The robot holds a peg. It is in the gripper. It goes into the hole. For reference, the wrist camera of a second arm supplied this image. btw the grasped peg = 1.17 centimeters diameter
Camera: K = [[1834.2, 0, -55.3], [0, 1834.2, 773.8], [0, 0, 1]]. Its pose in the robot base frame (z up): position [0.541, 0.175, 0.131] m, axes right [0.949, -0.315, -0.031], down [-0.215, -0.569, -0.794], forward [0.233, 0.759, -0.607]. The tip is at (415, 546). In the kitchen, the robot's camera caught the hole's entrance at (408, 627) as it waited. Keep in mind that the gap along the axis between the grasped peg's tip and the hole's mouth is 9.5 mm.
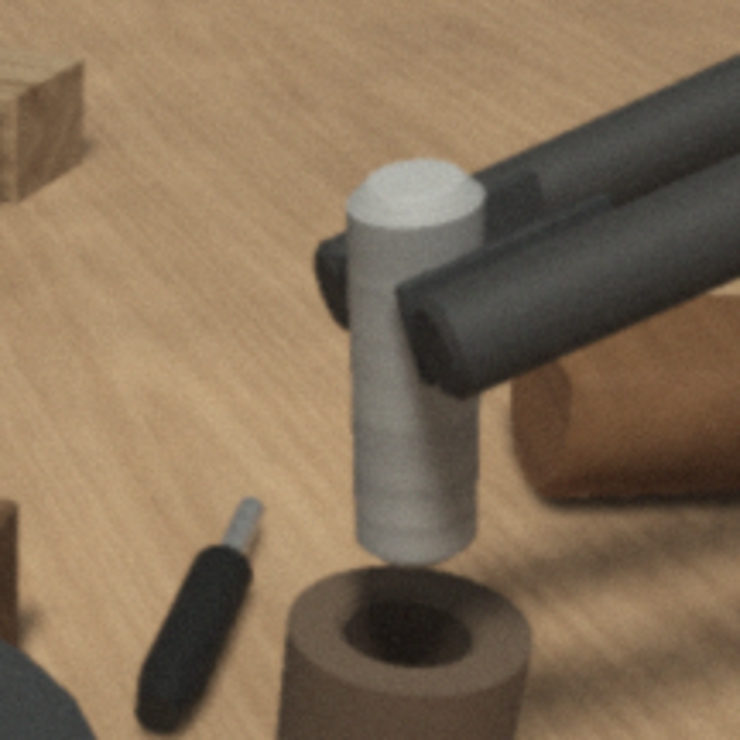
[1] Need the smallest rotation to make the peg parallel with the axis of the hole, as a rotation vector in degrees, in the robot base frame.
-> [1, 8, 0]

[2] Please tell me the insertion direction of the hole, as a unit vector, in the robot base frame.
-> [0.00, 0.00, -1.00]

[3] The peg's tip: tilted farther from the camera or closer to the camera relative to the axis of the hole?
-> Farther

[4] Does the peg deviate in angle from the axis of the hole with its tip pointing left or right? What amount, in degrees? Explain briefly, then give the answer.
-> Tip at (415, 546)
30 mm back along its center line: (414, 261)
If it were straight, that would be at (457, 253)
The difference has a component of 41.3 px left
At about 11.57 px/mm, that's 41.3 / 11.57 = 3.6 mm
Its back end leans asin(3.6 / 30) = 7° that way, so its tip points right
Final answer: 7° right

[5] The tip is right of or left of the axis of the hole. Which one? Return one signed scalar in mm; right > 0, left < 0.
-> -0.5

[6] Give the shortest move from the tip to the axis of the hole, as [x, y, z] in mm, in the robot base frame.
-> [0.5, -0.1, 0.0]

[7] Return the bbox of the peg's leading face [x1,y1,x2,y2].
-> [374, 525, 456, 569]

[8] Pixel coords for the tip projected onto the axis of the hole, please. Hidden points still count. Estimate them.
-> (420, 546)

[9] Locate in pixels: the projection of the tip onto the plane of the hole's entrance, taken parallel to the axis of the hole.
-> (404, 627)
